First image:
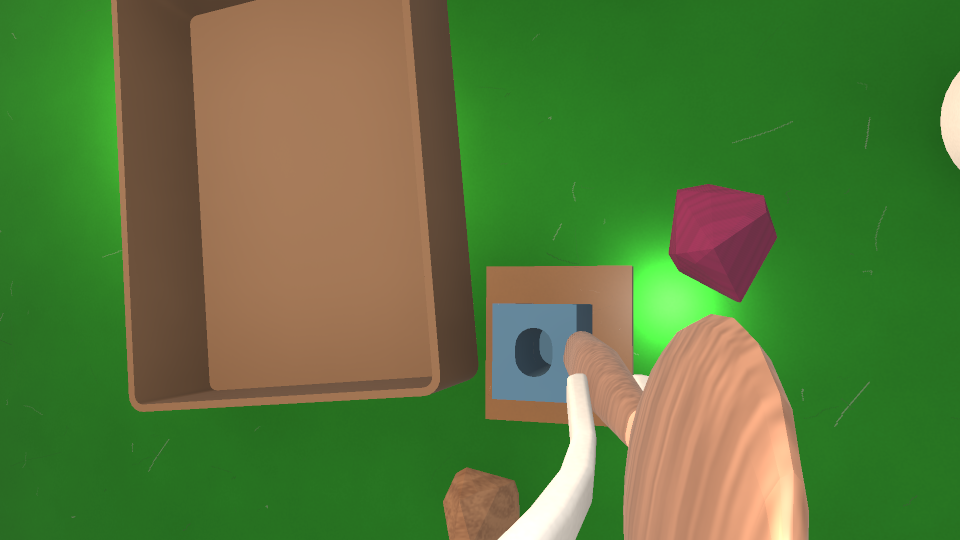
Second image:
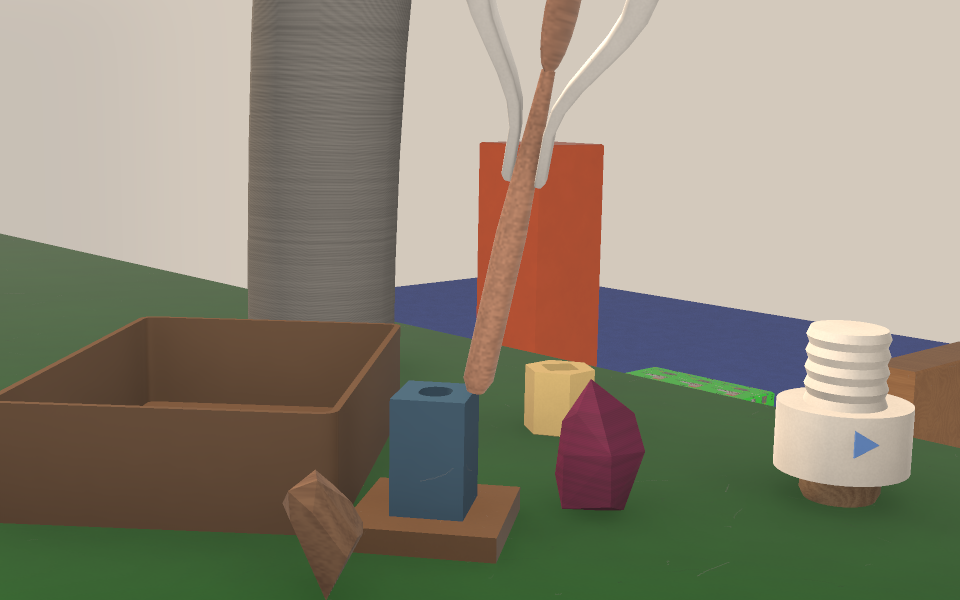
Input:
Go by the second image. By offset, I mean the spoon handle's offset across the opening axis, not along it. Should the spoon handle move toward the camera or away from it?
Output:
away
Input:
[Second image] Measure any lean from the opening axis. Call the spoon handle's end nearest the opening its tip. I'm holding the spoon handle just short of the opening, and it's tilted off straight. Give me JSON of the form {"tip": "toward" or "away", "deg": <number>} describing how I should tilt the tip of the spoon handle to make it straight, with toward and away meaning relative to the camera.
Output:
{"tip": "toward", "deg": 3}
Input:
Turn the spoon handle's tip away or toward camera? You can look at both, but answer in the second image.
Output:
toward
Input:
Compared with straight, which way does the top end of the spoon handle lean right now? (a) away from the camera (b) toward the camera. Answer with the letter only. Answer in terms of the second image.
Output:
b
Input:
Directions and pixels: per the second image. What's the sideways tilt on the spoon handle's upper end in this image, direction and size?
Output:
Right, 11°
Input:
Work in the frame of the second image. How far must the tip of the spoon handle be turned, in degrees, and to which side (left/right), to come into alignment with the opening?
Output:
11 degrees, right
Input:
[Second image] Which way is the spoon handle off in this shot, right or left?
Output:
It's off to the right.
